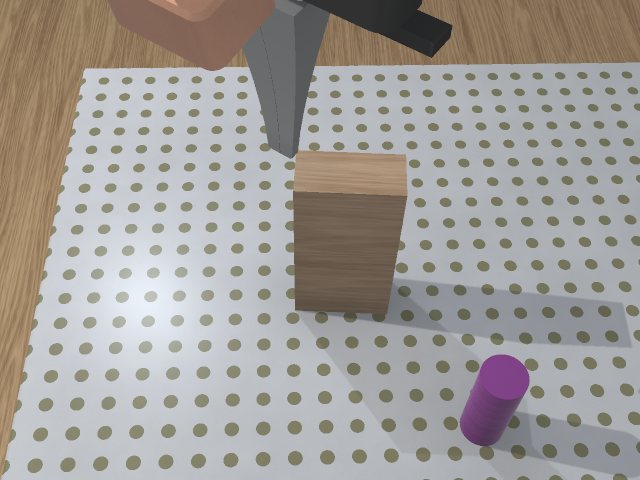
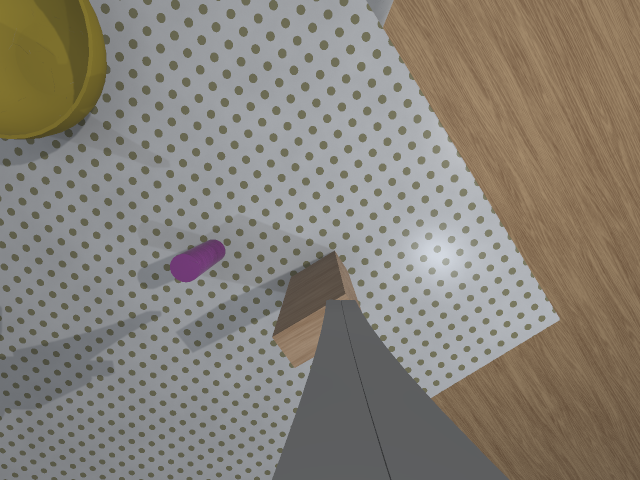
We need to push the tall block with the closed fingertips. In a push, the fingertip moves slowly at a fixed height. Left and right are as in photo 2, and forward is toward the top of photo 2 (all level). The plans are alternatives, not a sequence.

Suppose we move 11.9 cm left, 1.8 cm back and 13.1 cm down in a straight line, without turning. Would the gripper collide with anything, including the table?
Yes

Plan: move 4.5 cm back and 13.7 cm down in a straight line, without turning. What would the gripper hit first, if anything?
The tall block

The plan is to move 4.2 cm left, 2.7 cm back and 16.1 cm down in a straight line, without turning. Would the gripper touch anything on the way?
Yes.
